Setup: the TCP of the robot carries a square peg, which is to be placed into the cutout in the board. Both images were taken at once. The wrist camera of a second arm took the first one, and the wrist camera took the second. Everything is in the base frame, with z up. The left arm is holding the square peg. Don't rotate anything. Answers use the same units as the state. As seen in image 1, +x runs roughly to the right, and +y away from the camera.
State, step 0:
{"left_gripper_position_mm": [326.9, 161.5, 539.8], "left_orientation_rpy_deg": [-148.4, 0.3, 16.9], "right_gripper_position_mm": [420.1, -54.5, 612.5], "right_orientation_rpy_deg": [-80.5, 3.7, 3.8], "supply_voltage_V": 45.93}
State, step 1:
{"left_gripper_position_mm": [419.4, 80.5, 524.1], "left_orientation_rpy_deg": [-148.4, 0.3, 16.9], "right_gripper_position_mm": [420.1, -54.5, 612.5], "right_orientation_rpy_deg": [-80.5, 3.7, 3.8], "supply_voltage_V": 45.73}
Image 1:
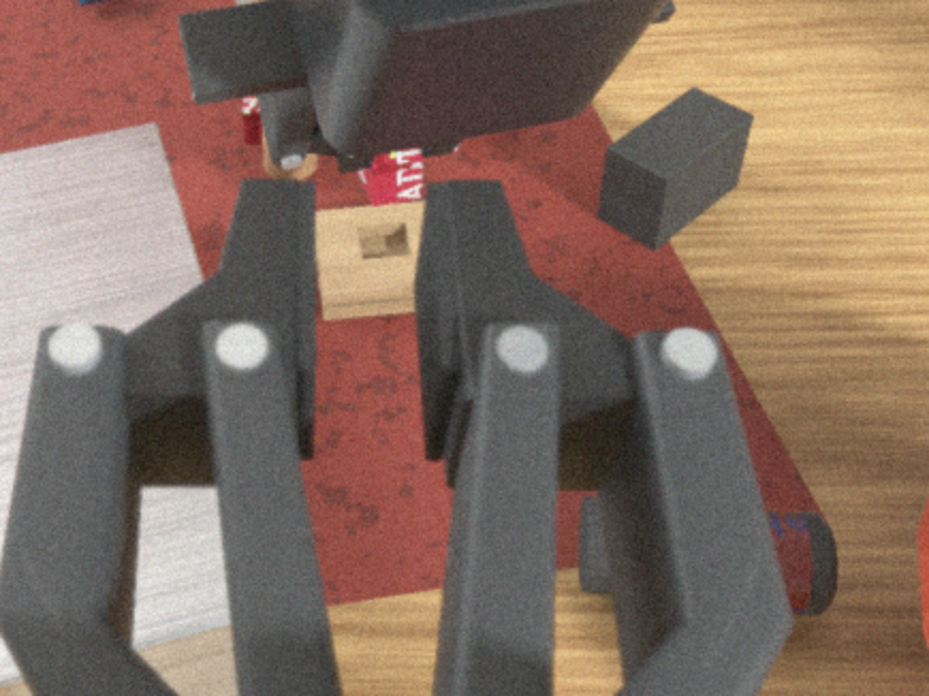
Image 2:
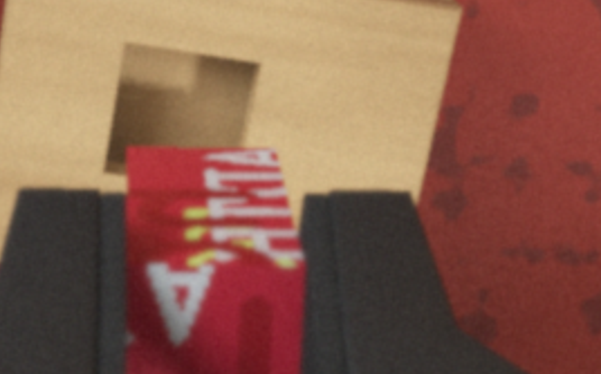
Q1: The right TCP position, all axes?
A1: [420.1, -54.5, 612.5]
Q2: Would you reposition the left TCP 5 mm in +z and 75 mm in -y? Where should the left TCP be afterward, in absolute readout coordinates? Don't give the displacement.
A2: [419.4, 5.5, 529.1]
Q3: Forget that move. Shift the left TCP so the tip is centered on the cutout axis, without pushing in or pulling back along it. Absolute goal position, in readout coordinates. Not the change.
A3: [417.7, 83.1, 524.1]
